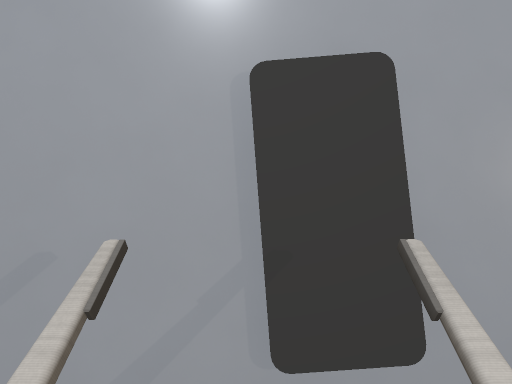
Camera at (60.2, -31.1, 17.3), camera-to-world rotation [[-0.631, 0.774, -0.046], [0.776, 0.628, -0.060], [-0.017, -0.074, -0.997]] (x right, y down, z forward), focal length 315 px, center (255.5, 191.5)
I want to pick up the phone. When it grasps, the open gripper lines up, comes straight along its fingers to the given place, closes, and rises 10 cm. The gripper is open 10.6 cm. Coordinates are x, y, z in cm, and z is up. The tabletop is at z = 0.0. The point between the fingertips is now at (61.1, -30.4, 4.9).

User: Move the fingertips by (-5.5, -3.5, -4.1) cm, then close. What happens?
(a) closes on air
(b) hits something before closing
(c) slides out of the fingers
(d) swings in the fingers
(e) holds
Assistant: b

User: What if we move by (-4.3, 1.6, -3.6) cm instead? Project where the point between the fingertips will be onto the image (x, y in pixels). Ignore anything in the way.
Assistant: (339, 190)
